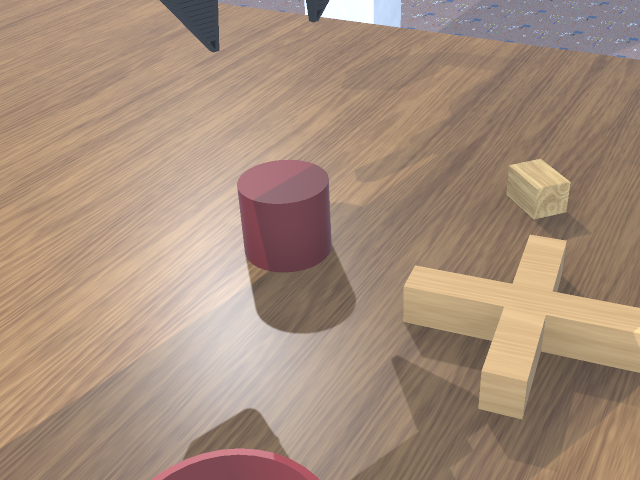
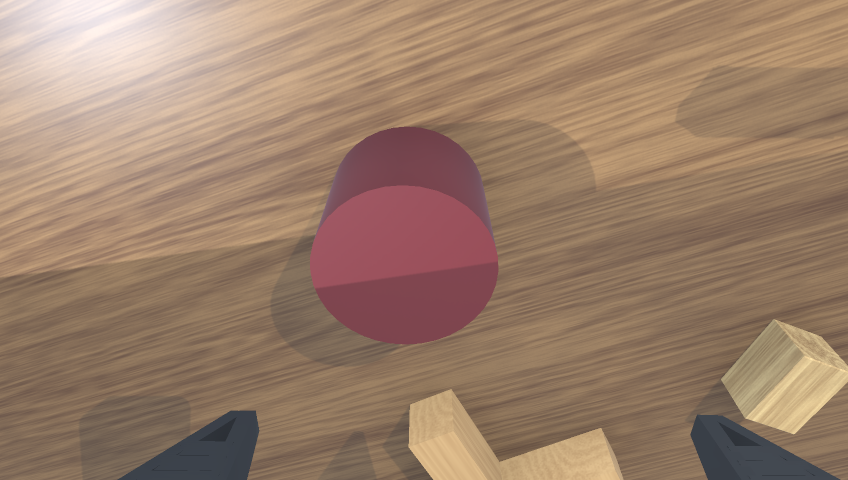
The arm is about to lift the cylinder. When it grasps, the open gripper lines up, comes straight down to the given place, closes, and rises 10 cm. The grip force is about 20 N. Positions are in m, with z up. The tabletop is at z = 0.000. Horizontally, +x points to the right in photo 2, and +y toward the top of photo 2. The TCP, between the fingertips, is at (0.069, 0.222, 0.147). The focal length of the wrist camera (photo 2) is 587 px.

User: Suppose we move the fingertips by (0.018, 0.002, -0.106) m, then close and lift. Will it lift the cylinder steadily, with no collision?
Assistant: No.

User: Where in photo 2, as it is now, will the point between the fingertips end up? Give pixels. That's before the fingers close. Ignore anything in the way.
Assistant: (506, 173)

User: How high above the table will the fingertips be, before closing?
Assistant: 0.042 m
